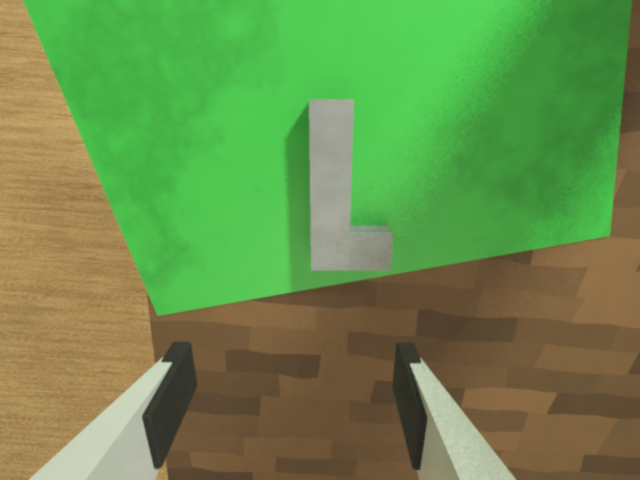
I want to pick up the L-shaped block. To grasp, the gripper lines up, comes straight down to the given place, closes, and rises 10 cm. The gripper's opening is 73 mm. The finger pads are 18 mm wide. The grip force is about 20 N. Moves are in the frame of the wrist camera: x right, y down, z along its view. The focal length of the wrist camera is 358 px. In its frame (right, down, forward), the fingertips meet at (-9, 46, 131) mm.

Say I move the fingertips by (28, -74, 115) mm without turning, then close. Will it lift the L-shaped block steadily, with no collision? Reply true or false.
true
